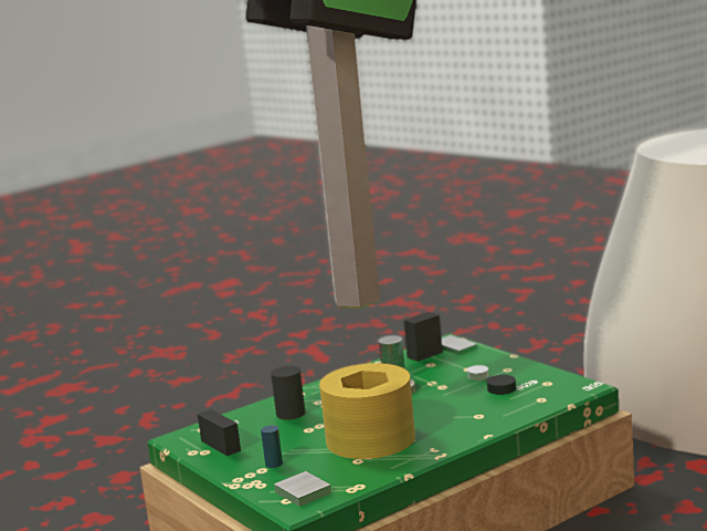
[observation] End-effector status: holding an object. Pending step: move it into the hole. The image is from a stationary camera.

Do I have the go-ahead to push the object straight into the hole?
Yes. It's lined up and straight, so push it straight in.
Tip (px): (357, 302)
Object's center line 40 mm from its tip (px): (333, 68)
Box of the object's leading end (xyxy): [338, 296, 376, 308]
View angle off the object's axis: 73°
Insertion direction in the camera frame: [0.10, 0.96, 0.27]
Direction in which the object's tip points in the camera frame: [0.10, 0.96, 0.27]
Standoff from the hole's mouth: 14.3 mm
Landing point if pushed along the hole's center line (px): (365, 380)
